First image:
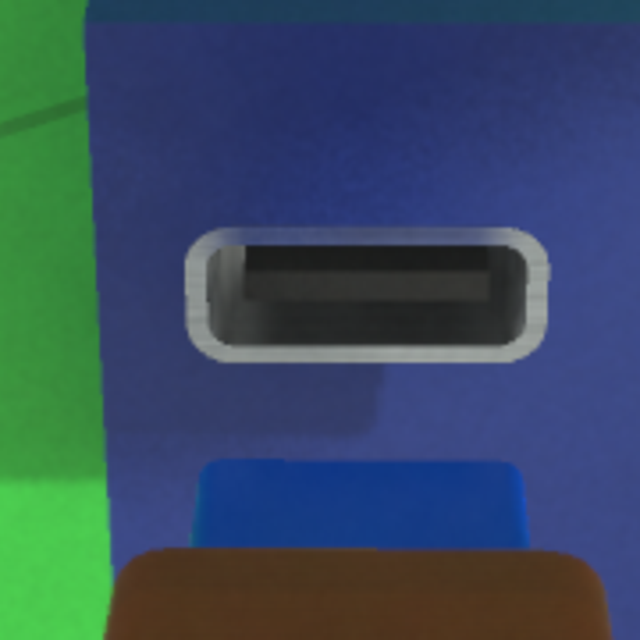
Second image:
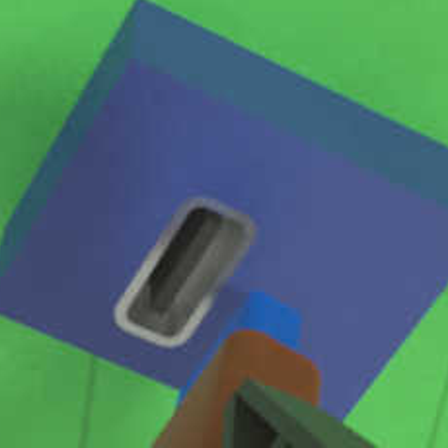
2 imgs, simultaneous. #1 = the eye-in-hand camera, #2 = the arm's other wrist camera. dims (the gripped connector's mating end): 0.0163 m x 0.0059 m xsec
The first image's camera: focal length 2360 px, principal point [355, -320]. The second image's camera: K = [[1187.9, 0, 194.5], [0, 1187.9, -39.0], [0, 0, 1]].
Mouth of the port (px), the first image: [366, 295]
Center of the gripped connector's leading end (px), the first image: [360, 510]
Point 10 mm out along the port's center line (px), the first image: [367, 424]
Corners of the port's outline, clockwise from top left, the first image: [205, 244], [528, 244], [524, 345], [208, 345]
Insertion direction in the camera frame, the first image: [0.00, -0.39, 0.92]
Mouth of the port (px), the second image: [184, 273]
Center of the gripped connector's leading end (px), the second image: [239, 357]
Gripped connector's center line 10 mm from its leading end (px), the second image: [224, 426]
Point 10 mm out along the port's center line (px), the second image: [183, 338]
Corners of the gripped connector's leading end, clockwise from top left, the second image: [253, 284], [306, 315], [225, 427], [174, 398]
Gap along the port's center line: 8.9 mm
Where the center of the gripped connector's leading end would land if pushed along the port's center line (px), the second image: [236, 299]
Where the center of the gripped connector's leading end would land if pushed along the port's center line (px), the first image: [360, 393]
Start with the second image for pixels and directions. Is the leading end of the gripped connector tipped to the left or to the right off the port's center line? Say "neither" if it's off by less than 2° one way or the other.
Right
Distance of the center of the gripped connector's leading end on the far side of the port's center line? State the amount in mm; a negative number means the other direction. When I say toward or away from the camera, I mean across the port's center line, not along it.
3.4
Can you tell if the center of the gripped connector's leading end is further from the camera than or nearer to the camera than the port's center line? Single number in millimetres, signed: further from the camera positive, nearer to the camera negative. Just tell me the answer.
3.4
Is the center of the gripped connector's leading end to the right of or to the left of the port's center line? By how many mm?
5.4 mm right
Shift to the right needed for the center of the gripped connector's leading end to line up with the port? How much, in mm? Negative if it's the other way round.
-5.4
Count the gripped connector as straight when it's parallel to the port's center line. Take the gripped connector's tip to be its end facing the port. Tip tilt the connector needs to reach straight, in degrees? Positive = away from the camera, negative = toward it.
-5°
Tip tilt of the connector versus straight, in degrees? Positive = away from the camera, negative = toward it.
+5°
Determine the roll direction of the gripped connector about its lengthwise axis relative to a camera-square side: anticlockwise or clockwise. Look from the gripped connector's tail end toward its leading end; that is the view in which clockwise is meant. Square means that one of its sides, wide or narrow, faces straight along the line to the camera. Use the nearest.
Clockwise
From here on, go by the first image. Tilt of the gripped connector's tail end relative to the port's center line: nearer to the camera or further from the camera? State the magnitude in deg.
10° nearer
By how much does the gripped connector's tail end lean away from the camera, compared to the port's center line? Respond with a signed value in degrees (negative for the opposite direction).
-10
